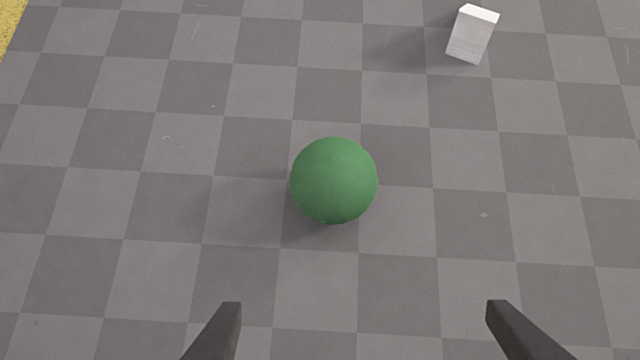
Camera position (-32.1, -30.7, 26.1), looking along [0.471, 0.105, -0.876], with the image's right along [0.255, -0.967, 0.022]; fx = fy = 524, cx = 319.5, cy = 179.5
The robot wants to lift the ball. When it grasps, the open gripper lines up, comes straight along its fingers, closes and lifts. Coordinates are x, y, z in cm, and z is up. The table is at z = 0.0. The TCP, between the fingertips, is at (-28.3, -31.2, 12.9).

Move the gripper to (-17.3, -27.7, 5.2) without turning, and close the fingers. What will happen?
The fingers miss it, and close on air.
